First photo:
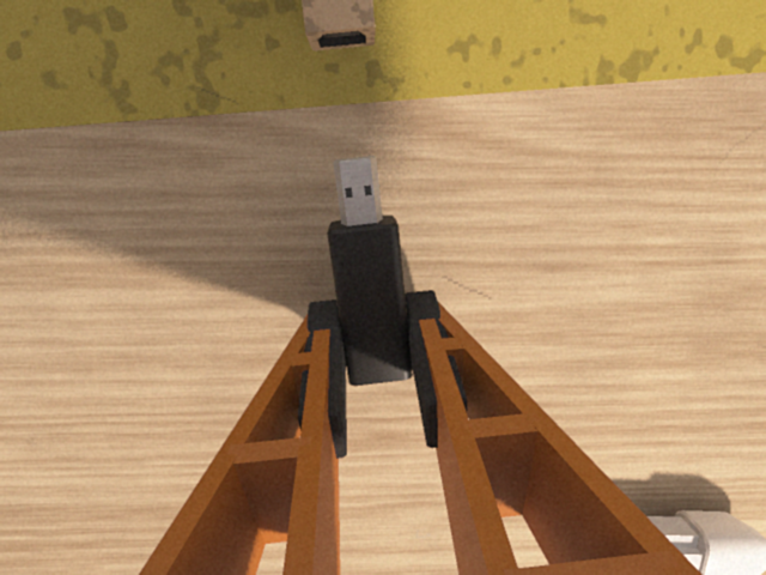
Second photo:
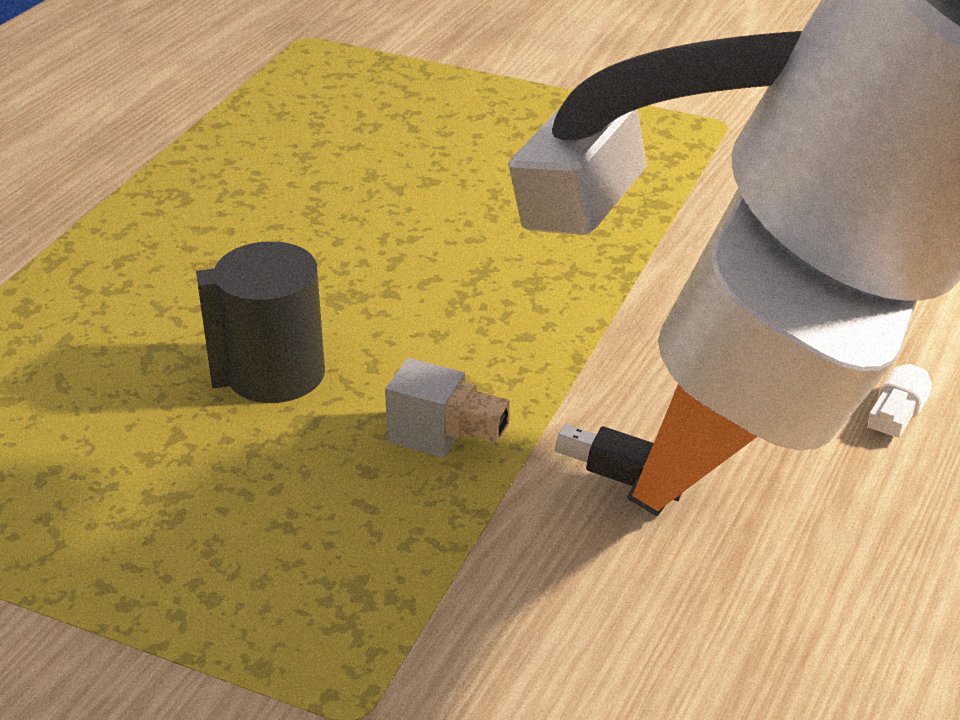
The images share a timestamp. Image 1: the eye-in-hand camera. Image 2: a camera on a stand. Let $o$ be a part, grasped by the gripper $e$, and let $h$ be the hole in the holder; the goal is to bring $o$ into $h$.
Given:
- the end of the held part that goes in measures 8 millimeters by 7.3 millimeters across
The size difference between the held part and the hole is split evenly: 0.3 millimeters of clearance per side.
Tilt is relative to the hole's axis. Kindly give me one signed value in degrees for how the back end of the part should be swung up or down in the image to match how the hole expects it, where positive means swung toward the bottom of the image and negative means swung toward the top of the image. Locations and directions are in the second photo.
-4°
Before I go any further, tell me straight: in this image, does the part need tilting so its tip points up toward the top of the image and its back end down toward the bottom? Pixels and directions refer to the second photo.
No
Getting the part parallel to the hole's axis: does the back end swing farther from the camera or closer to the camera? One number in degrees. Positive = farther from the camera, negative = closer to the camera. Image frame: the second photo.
-4
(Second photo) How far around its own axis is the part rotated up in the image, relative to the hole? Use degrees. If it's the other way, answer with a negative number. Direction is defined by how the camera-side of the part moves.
+1
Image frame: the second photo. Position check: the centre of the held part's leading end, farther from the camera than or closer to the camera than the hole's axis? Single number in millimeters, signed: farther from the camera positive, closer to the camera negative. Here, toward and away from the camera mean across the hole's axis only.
0.0
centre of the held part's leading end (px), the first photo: (354, 158)
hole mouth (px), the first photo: (342, 39)
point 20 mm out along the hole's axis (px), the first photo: (354, 156)
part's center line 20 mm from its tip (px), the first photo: (366, 261)
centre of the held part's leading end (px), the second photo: (559, 436)
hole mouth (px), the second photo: (503, 421)
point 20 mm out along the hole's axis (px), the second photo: (558, 436)
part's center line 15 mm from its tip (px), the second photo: (601, 450)
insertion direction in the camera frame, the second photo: [-0.92, -0.24, 0.30]
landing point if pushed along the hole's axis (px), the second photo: (503, 421)
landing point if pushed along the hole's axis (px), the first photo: (342, 39)
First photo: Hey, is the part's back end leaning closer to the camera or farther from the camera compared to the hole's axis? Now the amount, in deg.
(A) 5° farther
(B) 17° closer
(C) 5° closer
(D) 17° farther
A
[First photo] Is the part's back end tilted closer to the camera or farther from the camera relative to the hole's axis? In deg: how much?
5° farther
